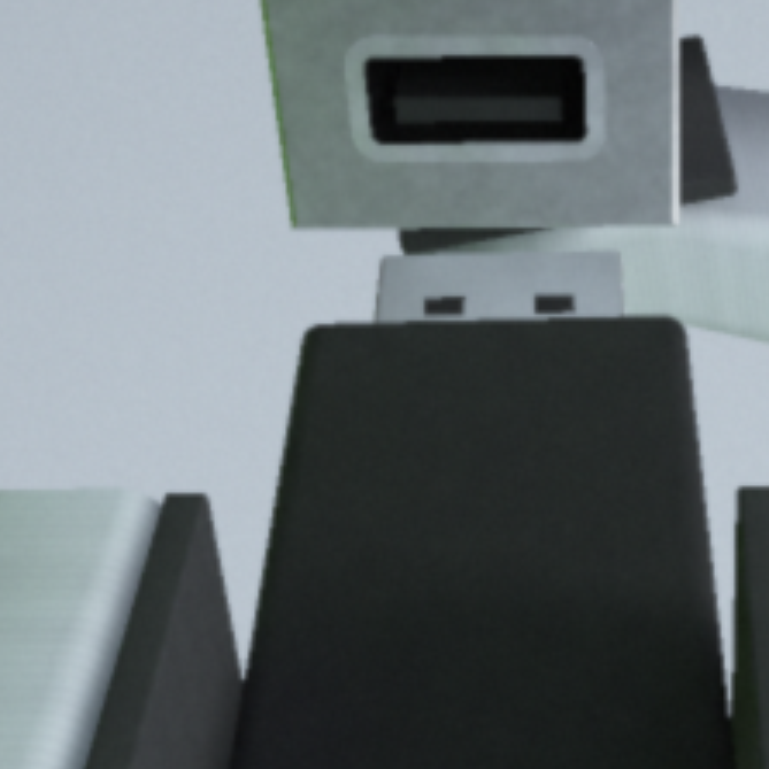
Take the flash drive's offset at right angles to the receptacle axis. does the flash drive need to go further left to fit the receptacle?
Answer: yes
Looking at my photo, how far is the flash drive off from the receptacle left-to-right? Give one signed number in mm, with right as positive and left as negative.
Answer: +2 mm
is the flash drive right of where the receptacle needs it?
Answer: yes
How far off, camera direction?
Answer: 1 mm too far from the camera.
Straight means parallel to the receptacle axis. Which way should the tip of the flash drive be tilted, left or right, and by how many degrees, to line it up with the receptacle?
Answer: Right, 2 degrees
